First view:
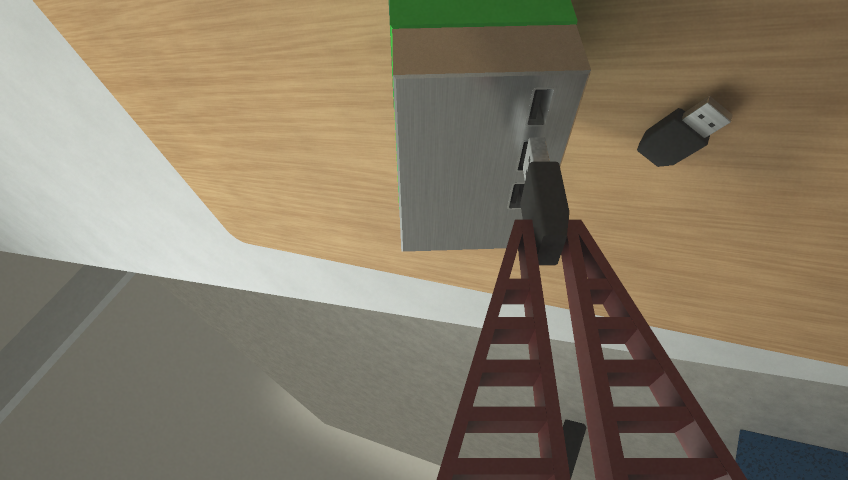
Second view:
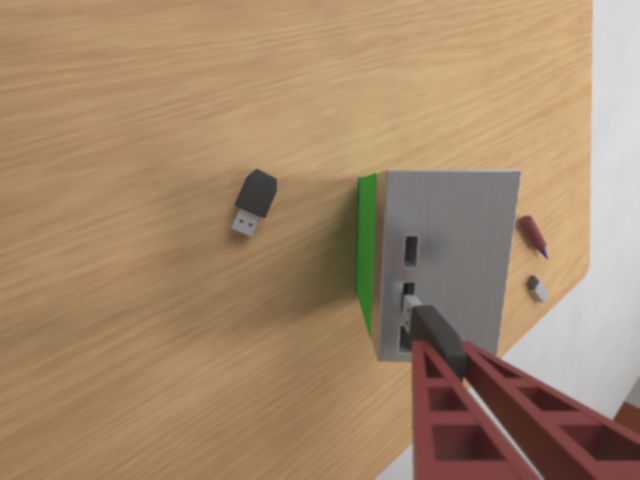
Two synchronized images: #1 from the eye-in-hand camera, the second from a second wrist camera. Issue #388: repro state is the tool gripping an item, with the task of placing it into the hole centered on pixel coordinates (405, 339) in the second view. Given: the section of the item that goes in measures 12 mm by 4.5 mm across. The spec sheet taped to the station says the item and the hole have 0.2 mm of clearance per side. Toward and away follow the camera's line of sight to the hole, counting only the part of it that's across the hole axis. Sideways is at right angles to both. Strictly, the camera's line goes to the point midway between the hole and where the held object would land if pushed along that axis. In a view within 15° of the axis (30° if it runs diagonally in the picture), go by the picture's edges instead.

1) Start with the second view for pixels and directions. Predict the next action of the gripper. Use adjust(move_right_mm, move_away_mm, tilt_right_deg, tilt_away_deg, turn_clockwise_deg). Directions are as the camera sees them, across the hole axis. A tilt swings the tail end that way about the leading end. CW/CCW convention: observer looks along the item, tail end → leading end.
adjust(-7.3, 12.7, 0, -5, 0)
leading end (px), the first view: [533, 153]
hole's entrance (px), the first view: [540, 107]
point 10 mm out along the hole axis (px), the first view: [546, 134]
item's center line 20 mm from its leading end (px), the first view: [542, 205]
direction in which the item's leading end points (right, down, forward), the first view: [0.01, -0.78, 0.62]
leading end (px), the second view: [408, 309]
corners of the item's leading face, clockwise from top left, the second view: [403, 295], [415, 295], [412, 322], [401, 322]
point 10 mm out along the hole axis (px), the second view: [412, 353]
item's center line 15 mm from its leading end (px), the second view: [423, 331]
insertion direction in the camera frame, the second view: [0.04, -0.18, 0.98]
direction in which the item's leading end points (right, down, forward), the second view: [-0.01, -0.25, 0.97]
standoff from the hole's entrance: 2.6 mm
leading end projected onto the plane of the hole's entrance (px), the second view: [406, 306]
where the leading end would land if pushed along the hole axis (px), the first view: [532, 146]
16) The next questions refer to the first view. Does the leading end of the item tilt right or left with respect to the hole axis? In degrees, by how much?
1 degree right
